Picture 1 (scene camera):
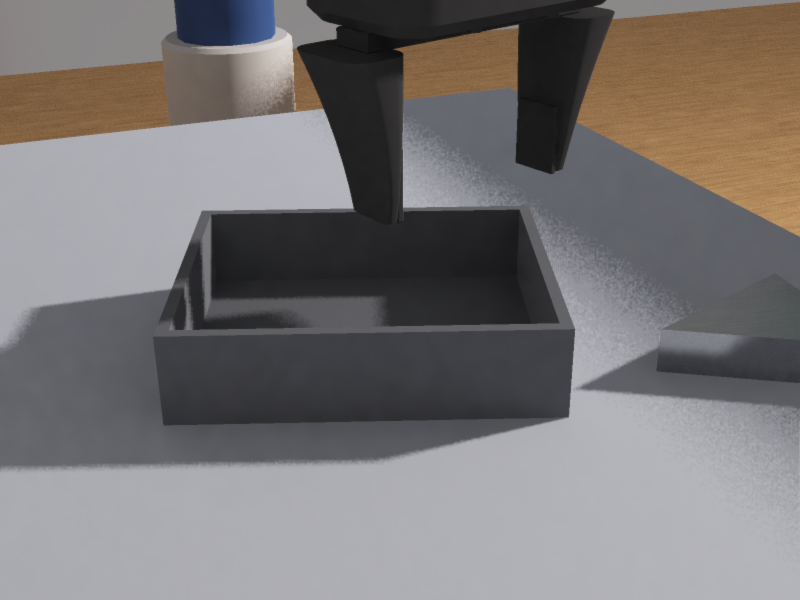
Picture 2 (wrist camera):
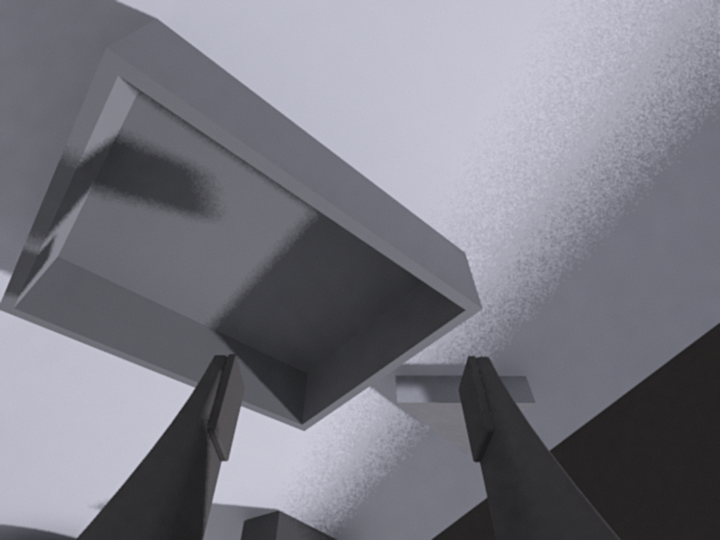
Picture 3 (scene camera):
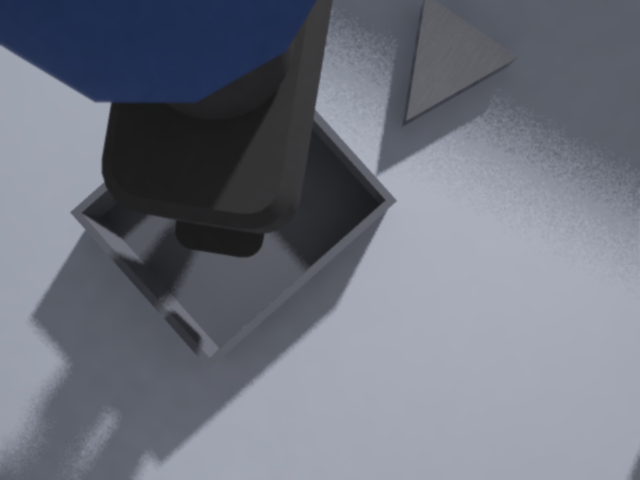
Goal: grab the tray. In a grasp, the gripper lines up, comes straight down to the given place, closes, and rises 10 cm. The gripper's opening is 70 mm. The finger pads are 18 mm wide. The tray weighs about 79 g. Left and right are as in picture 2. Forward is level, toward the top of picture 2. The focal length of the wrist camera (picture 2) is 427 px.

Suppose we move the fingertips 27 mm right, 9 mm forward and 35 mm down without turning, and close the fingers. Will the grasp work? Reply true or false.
true

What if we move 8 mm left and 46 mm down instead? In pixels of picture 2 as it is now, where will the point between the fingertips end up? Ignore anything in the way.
(334, 276)

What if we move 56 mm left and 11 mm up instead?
(162, 403)

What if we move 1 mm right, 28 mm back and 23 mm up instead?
(356, 484)

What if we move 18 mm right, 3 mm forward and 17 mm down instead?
(403, 325)
